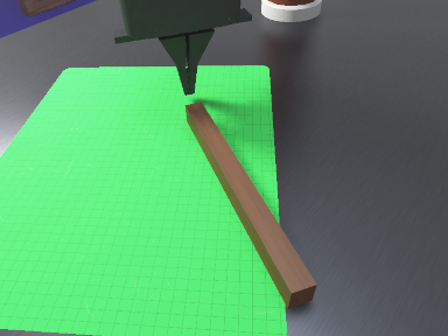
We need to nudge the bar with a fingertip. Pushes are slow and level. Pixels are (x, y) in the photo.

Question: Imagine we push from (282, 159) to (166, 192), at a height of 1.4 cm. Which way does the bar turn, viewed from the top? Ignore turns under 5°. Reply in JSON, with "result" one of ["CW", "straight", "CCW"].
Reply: {"result": "CCW"}
